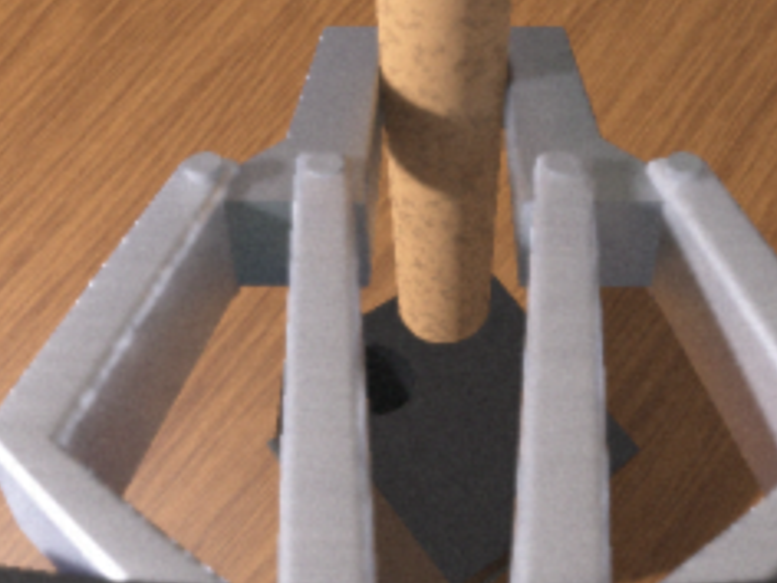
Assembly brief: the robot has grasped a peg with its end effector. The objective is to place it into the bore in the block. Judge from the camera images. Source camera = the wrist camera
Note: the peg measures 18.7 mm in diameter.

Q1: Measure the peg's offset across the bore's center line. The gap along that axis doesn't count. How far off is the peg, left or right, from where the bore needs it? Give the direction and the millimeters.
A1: 9 mm right

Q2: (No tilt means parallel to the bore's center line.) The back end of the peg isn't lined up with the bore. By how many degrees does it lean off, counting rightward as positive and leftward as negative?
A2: -10°

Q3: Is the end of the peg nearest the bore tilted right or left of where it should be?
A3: right

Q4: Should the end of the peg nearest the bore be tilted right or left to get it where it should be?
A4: left

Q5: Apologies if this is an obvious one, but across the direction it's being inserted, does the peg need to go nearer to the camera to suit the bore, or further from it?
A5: further

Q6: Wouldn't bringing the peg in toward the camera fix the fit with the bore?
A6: No

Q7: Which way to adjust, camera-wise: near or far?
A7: Far.
